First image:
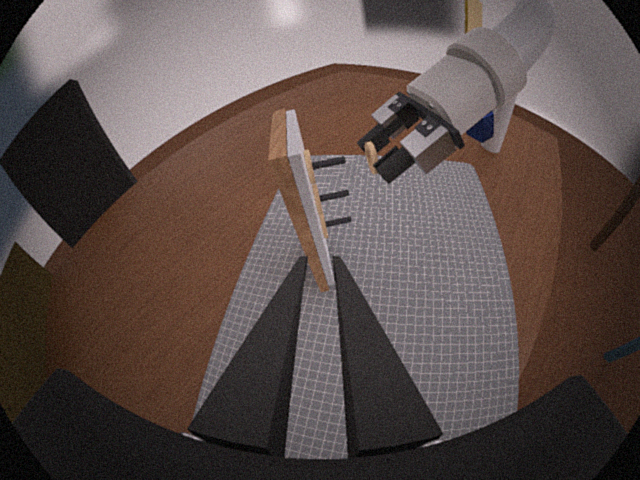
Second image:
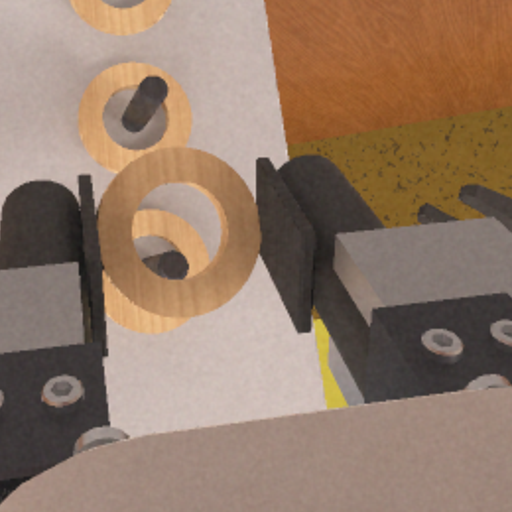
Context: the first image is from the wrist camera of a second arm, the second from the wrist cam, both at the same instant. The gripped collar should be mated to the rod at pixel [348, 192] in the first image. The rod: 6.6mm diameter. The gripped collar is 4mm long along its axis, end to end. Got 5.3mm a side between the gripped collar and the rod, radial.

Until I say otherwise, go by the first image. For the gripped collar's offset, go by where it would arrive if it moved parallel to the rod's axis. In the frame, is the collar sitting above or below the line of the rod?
Above
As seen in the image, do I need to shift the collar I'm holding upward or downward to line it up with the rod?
downward
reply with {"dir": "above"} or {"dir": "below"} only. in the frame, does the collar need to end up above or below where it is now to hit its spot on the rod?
{"dir": "below"}
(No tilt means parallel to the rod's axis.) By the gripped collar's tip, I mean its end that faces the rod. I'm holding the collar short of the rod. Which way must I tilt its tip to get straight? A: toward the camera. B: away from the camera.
A
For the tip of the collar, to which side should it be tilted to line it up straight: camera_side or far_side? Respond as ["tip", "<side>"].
["tip", "camera_side"]
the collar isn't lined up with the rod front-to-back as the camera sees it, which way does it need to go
back, away from the camera
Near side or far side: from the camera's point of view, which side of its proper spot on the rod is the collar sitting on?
Near side
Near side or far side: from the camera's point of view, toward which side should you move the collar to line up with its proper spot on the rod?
Far side
